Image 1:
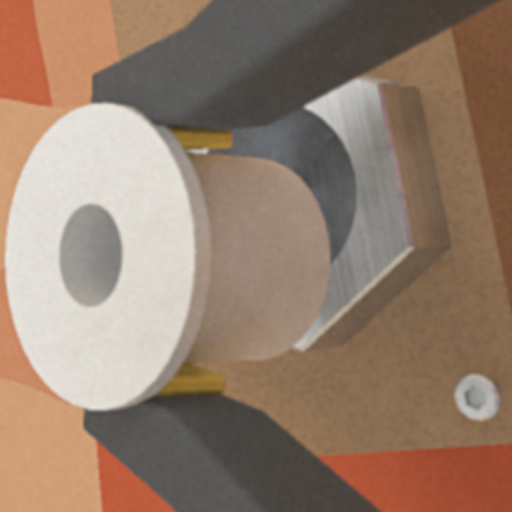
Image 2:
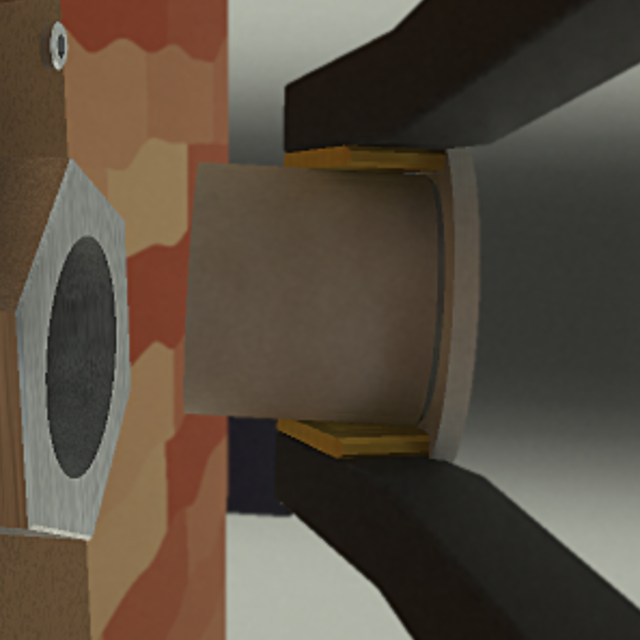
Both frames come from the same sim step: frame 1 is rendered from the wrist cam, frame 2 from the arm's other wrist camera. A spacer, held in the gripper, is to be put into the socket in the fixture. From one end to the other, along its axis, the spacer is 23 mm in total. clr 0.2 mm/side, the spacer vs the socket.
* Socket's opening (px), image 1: (272, 195)
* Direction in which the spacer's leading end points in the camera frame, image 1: [0.81, 0.05, 0.59]
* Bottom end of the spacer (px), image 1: (250, 258)
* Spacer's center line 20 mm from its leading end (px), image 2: (413, 299)
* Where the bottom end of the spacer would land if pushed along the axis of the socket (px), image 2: (70, 283)
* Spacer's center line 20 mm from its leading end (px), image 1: (113, 255)
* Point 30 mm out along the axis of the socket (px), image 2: (400, 369)

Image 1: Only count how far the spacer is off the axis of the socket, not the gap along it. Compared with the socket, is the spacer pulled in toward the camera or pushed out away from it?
Pulled in
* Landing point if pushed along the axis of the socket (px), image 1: (305, 256)

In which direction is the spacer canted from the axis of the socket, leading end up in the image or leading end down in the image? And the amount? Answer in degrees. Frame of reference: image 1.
Down, 2°

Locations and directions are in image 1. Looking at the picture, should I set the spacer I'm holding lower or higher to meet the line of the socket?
higher

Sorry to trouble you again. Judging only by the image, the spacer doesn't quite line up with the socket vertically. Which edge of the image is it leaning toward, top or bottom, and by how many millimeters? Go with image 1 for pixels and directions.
Bottom, 7.4 mm
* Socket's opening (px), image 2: (84, 356)
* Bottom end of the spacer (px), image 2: (192, 287)
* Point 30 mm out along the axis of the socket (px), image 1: (110, 191)

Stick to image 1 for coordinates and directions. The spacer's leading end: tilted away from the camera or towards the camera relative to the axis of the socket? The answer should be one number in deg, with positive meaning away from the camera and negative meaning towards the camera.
-9
